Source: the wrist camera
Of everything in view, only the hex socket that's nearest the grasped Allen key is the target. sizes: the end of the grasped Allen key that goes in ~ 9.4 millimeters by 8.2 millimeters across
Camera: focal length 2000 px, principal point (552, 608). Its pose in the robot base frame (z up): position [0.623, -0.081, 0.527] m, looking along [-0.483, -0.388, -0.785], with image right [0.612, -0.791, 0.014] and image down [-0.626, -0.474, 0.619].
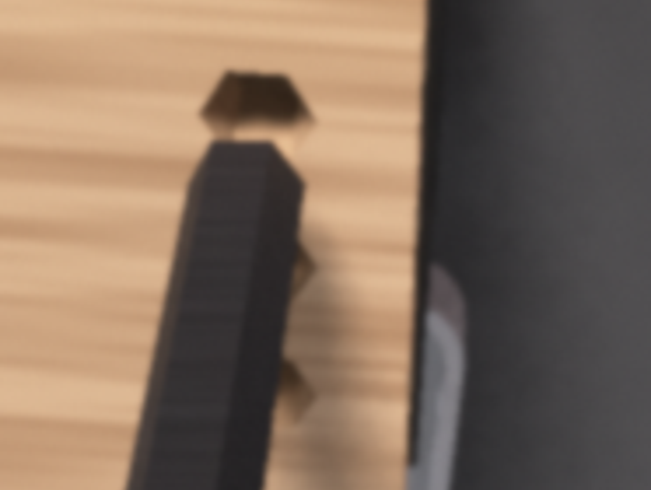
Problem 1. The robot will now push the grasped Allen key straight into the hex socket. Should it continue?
No. Turn the grasped Allen key 5 degrees clockwise, as seen from its rear end. Then push it straight in.
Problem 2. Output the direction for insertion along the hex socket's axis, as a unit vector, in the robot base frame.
[0.12, 0.08, -0.99]
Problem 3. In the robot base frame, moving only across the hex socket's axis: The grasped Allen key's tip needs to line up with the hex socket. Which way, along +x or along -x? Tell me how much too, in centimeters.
0.0 cm
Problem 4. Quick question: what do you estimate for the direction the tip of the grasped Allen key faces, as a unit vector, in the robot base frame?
[0.11, 0.08, -0.99]
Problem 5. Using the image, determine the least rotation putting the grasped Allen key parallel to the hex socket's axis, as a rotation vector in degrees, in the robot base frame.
[0, -1, 0]
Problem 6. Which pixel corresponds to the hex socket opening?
(258, 118)
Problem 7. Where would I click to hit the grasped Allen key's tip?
(247, 179)
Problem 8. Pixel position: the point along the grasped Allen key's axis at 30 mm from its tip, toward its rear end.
(205, 426)
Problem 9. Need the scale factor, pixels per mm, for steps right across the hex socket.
12.3
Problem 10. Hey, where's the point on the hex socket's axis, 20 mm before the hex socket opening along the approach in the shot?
(231, 265)
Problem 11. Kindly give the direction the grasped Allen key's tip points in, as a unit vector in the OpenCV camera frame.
[-0.01, -0.72, 0.69]
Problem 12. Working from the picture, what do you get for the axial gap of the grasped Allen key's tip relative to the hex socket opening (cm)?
0.8 cm
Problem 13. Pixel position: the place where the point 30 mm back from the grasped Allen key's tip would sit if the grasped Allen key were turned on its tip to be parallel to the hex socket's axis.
(203, 429)
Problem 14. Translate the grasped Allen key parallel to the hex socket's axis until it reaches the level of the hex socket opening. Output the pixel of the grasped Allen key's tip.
(258, 120)
